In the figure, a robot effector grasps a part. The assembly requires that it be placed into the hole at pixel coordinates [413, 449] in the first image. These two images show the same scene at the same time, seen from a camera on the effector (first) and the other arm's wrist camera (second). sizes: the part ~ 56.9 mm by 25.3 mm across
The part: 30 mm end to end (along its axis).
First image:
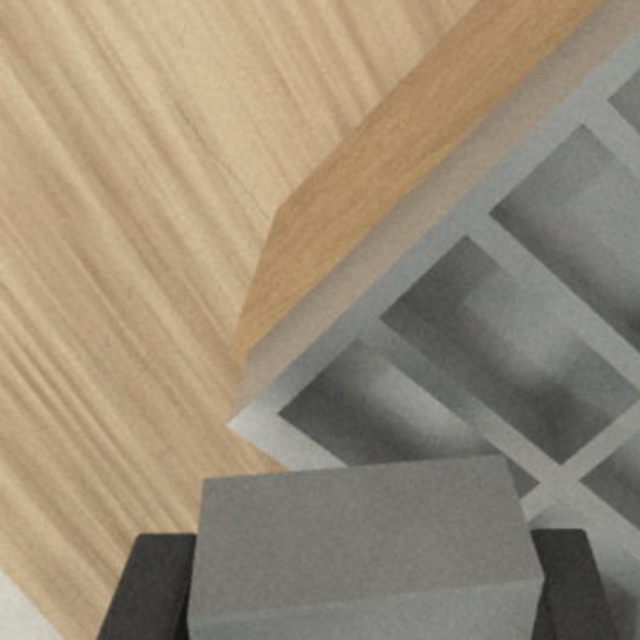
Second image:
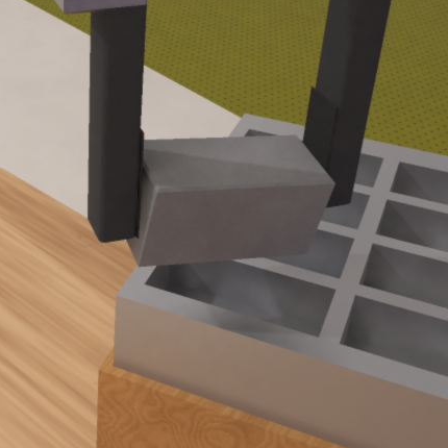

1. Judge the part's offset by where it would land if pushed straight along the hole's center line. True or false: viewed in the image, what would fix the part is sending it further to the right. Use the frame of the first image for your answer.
True

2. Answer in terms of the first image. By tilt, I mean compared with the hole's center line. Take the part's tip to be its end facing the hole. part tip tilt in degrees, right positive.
-6.1

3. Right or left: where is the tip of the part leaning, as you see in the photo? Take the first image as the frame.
left

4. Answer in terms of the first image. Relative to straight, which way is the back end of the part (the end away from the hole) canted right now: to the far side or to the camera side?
Far side

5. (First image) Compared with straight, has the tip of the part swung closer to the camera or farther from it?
closer

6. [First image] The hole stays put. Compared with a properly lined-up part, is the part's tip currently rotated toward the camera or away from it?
The tip is rotated 7.2° toward the camera.

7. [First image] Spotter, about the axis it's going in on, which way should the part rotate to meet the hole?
Clockwise

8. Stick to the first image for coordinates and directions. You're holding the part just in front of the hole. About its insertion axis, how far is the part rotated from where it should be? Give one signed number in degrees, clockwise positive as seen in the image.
-41.6°

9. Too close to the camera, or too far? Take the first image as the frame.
Too close.

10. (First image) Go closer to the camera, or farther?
Farther.
